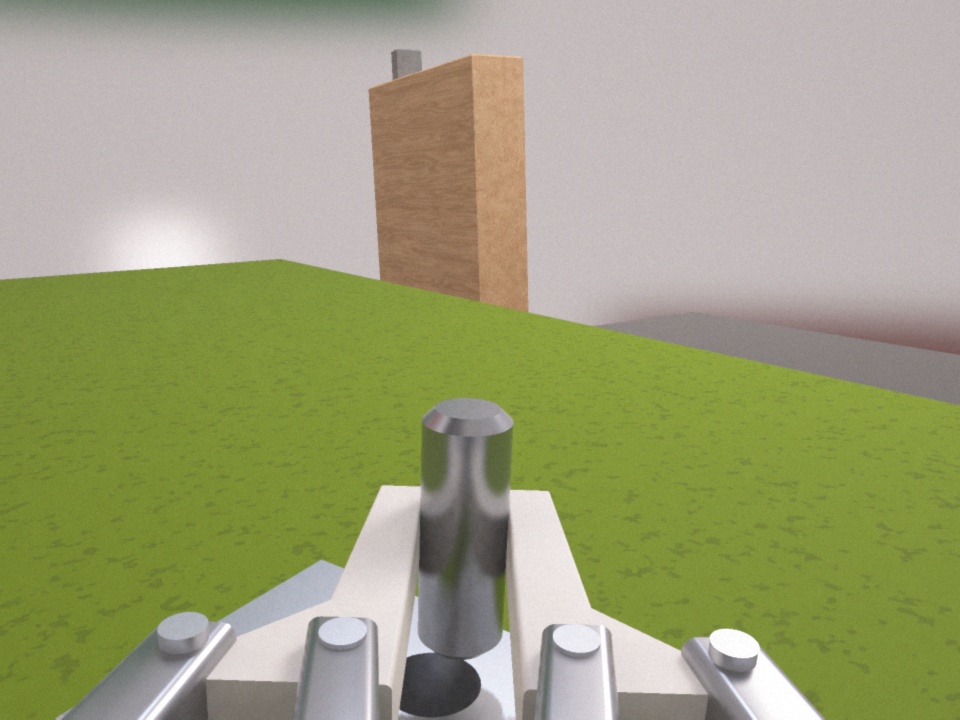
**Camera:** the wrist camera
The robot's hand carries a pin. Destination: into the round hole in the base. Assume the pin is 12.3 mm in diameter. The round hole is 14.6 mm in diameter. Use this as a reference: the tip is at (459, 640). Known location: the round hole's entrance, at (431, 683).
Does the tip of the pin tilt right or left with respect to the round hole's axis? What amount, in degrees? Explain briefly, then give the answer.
Tip at (459, 640)
30 mm back along its center line: (466, 447)
If it were straight, that would be at (466, 447)
The difference has a component of 0.0 px left
At about 7.38 px/mm, that's 0.0 / 7.38 = 0.0 mm
Its tail end leans asin(0.0 / 30) = 0° that way
Final answer: 0°
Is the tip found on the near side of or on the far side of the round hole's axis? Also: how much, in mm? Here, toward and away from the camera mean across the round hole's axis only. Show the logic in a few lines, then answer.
Tip at (459, 640), round hole at (431, 683)
Gap along the axis ≈ 7.0 mm
Pushed straight in, it lands at (458, 682)
Its miss has a component of 1.1 px to the far side
Scale that way ≈ 4.44 px/mm
Offset = 1.1 / 4.44 = 0.2 mm
Final answer: Far side, 0.2 mm
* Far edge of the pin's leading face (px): (459, 623)
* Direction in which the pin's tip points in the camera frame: [-0.04, 0.97, 0.26]
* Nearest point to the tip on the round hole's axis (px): (433, 641)
